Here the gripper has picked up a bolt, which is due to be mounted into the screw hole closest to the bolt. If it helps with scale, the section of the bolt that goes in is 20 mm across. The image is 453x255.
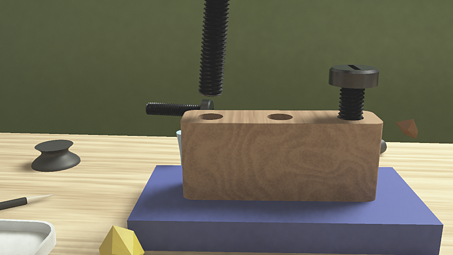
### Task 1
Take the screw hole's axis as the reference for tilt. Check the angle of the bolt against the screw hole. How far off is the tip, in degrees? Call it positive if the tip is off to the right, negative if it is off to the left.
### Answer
-5°
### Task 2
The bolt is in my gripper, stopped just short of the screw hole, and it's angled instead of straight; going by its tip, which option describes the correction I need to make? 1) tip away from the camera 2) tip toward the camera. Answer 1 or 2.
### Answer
2
